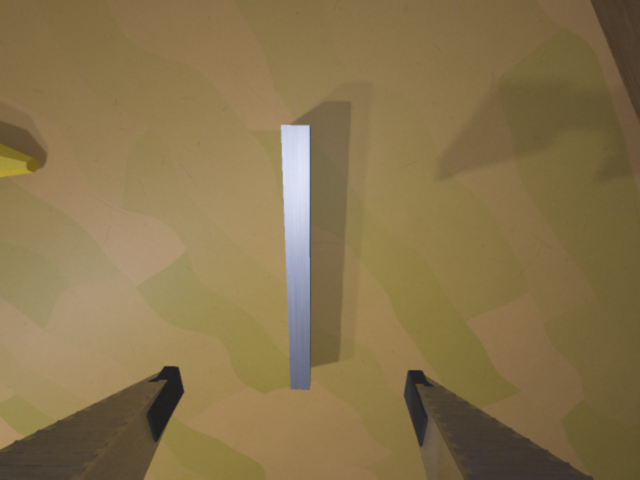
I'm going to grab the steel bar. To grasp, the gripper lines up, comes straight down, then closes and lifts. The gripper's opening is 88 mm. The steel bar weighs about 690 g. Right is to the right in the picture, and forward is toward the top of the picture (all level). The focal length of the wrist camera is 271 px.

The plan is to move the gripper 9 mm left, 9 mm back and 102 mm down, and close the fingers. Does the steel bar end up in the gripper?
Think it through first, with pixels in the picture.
Open fingertips: [237, 276] and [352, 278]
Their height above the table: 17 mm
Way in: clear.
The fingers overlap it by 8 mm from their tips.
Width at the pads: 16 mm
Once gripped, the pads press on it head-on.
Weight: about 690 g
Center of mass: [299, 274], 0 mm horizontally from the middle of where it's gripped
The pads can hold that.
Answer: Yes
